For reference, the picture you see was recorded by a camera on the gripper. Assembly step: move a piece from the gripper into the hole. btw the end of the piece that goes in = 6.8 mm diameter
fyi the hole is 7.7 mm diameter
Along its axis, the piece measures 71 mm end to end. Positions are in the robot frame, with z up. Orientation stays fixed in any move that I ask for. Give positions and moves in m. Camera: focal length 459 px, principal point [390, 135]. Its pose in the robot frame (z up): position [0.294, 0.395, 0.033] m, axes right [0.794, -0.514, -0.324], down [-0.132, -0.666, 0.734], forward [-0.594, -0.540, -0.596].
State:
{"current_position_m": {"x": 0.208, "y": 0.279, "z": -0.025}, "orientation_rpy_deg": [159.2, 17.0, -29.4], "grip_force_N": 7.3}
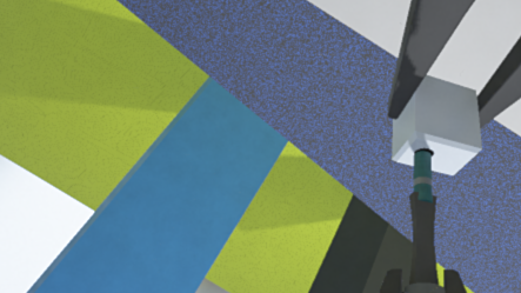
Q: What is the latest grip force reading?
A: 7.3 N
